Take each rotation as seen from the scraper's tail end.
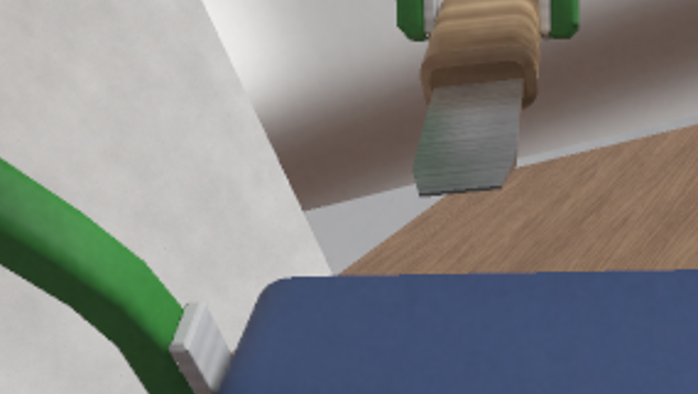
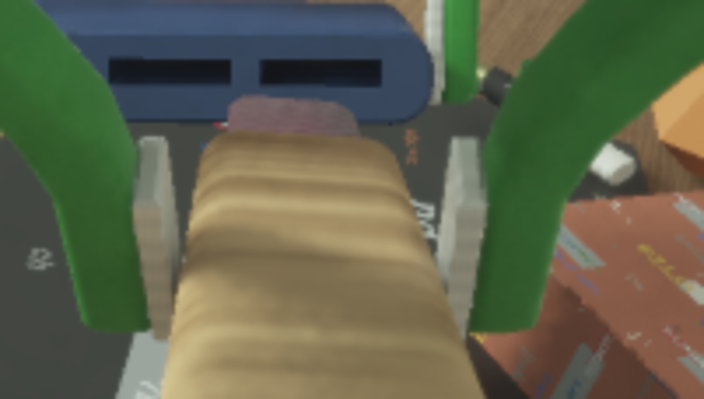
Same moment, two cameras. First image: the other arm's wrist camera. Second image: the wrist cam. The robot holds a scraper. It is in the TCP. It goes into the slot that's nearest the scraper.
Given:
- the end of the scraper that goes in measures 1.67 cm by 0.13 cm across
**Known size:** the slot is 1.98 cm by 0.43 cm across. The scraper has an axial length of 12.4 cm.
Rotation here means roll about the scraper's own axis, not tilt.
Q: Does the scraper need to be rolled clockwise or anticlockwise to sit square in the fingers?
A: anticlockwise

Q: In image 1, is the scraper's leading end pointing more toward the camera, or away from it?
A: toward
